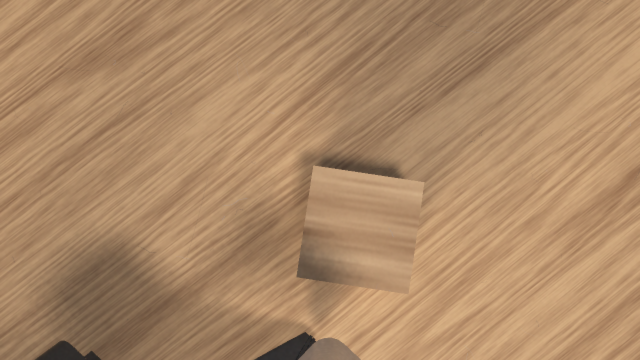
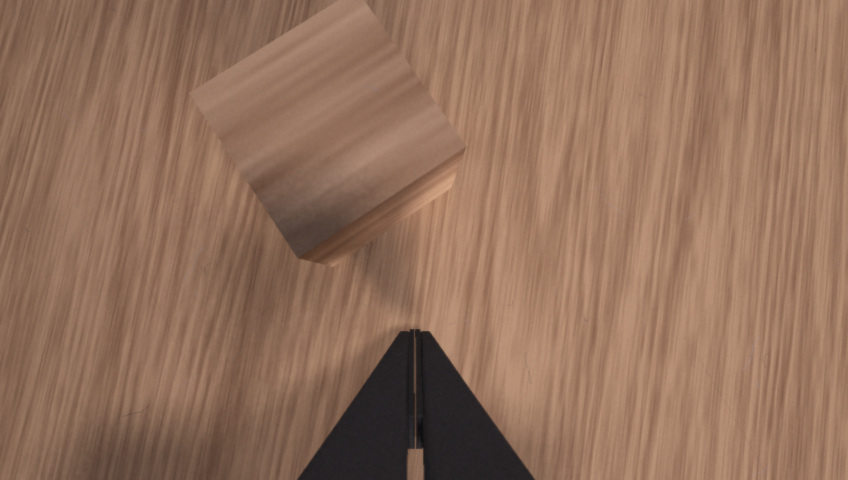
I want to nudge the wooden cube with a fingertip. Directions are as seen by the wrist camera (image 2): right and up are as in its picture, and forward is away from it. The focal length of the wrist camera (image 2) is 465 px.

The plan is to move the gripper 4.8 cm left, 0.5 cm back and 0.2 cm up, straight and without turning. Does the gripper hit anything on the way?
No

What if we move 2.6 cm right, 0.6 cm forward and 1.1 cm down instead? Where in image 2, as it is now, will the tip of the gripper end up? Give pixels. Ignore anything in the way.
(498, 374)
